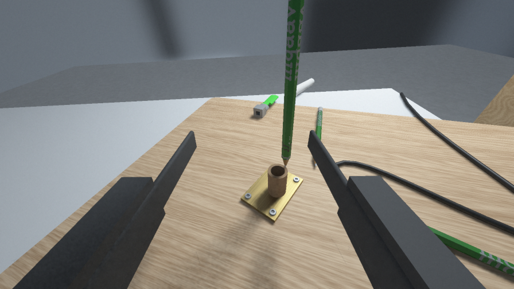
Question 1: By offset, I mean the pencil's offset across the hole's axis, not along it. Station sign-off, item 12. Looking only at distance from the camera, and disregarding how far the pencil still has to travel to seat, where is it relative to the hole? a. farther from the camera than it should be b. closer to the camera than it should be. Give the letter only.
a
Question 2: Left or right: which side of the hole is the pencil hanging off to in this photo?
right
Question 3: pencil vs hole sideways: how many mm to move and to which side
6.7 mm, left
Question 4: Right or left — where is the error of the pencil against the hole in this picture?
Right
